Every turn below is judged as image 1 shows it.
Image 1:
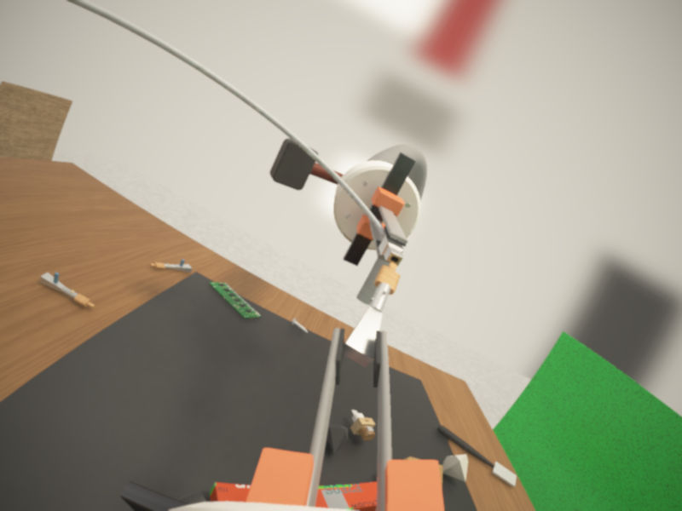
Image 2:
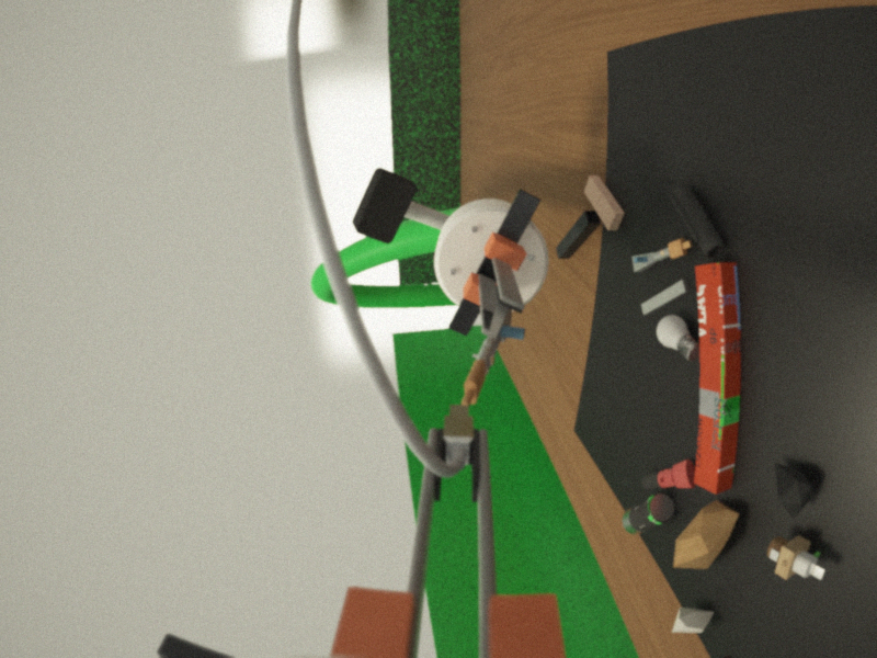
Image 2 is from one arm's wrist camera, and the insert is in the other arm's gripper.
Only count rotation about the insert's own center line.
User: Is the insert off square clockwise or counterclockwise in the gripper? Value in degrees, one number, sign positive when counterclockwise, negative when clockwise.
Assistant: -25
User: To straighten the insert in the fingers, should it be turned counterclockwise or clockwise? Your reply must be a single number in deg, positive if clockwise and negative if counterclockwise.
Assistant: -25
